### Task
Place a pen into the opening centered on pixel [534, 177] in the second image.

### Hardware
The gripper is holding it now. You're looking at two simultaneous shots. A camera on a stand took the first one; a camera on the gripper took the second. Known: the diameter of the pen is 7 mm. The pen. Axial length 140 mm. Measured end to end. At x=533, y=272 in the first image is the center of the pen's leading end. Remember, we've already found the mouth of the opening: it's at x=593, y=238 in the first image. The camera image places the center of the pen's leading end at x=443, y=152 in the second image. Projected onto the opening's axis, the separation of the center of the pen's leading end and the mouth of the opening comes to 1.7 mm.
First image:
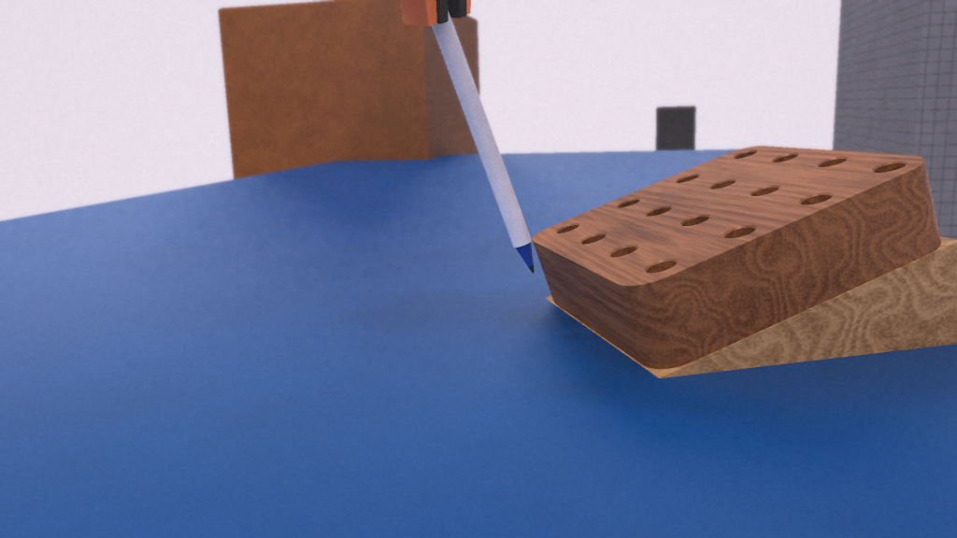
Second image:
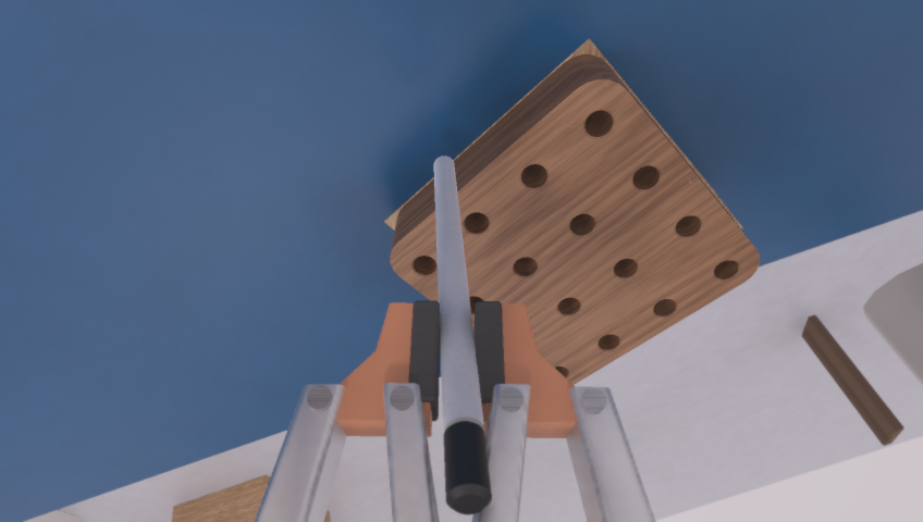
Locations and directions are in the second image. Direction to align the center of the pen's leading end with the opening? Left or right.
Right
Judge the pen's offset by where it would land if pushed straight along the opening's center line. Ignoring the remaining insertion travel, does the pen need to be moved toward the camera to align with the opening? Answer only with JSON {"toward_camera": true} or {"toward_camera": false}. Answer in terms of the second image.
{"toward_camera": false}
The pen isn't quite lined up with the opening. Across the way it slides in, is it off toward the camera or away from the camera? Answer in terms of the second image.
toward
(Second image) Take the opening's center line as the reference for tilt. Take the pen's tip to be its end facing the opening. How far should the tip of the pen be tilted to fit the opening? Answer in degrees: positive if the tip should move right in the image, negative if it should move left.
+3°
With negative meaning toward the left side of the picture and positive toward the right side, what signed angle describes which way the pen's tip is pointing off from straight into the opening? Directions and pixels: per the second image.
-3°
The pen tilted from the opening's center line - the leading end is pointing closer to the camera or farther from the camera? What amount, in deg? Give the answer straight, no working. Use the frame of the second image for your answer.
Farther, 2 deg
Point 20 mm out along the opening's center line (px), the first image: x=577, y=190
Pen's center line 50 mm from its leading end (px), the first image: x=485, y=142
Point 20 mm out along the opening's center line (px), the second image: x=540, y=203
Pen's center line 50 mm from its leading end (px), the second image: x=448, y=219
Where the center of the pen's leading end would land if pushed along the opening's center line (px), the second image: x=443, y=150
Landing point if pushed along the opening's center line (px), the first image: x=534, y=277
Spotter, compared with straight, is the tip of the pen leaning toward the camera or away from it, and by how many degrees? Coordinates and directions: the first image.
Toward the camera, 4°
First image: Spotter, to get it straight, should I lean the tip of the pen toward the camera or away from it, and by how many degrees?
Away from the camera, 4°
